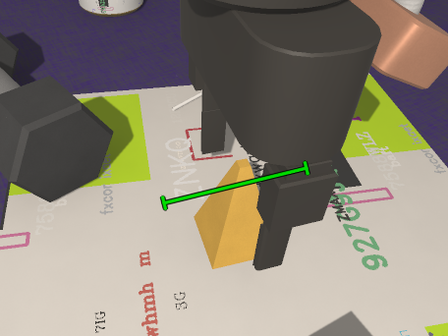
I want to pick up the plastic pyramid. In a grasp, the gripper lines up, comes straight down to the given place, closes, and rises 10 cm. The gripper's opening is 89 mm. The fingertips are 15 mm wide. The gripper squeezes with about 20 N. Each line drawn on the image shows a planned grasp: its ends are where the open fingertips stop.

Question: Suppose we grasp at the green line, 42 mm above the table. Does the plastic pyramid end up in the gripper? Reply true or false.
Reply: true
